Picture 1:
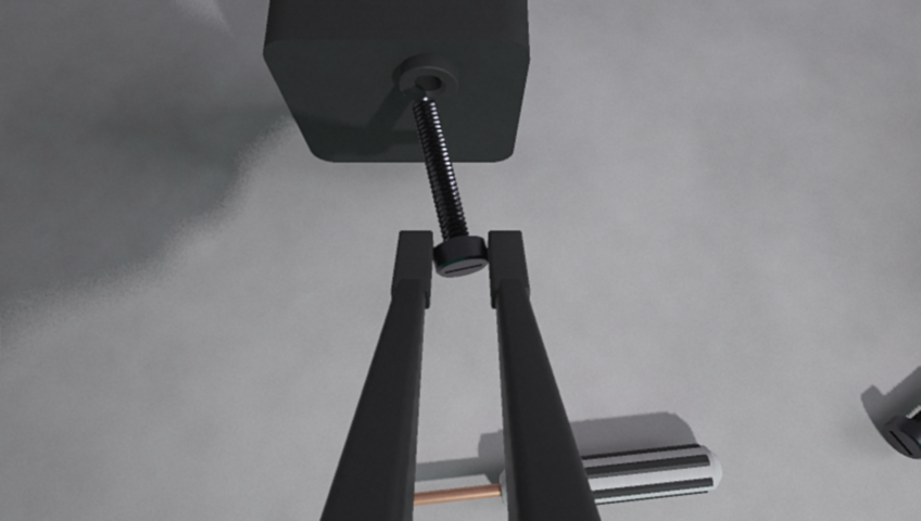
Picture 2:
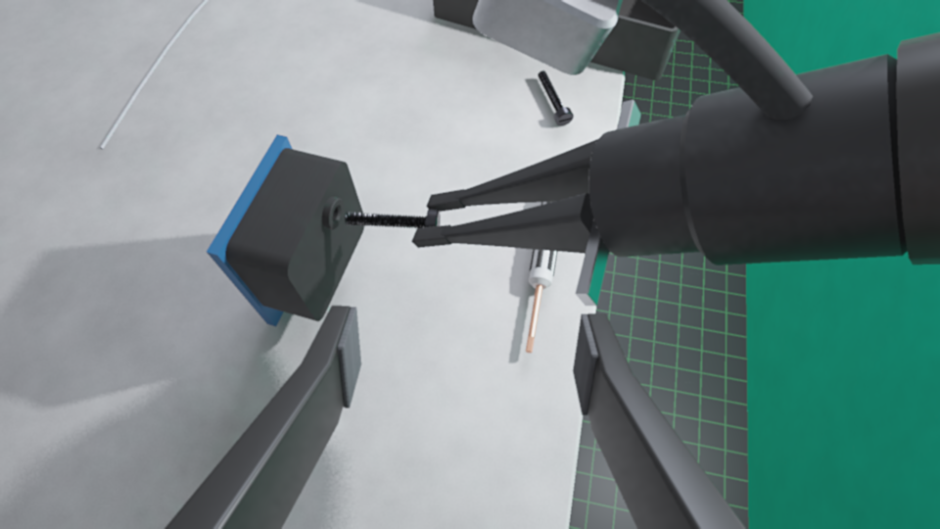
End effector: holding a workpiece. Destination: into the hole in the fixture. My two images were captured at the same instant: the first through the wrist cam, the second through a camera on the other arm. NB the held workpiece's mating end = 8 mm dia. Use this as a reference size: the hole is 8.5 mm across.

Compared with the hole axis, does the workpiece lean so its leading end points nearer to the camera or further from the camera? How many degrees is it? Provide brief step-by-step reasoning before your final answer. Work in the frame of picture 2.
If it were straight, the workpiece would be seen about 68° from end-on
It's seen about 74° from end-on
Its back end leans 74 - 68 = 6° further from the camera, so its leading end points nearer to the camera
Answer: Nearer, 6°

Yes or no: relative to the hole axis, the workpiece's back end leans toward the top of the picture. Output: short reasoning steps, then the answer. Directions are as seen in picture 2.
Leading end at [346, 218]
50 mm back along its center line: [433, 222]
If it were straight, that would be at [429, 239]
The difference has a component of 17.5 px toward the top of the picture
At about 1.78 px/mm, that's 17.5 / 1.78 = 9.8 mm
Its back end leans asin(9.8 / 50) = 11° that way, so its leading end points toward the bottom of the picture
Answer: Yes

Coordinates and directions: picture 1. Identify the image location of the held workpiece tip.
[424, 104]

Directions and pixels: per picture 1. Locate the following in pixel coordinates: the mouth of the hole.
[428, 86]

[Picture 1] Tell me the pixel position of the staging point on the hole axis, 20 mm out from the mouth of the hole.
[427, 144]

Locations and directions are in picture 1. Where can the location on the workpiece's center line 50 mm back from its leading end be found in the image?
[460, 257]

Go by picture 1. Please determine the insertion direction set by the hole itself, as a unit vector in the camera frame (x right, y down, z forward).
[0.00, -0.95, 0.31]

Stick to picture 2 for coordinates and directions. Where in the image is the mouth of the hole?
[337, 214]

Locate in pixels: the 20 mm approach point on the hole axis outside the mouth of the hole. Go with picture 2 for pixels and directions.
[369, 222]

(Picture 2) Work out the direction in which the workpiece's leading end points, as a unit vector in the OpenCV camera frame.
[-1.00, -0.05, 0.07]

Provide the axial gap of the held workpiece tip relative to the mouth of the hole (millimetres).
6.4 mm

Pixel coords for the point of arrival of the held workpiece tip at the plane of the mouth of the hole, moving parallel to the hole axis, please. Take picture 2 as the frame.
[336, 215]

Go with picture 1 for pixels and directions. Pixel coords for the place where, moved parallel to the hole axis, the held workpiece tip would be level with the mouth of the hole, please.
[424, 86]

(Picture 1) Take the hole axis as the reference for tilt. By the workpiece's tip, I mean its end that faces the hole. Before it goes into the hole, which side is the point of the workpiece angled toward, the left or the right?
It's angled toward the left.

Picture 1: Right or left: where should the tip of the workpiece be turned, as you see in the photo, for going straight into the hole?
right

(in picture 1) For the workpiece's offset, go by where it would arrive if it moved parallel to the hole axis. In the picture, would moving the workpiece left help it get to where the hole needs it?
No

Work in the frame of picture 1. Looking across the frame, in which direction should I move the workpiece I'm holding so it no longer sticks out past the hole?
To the right.
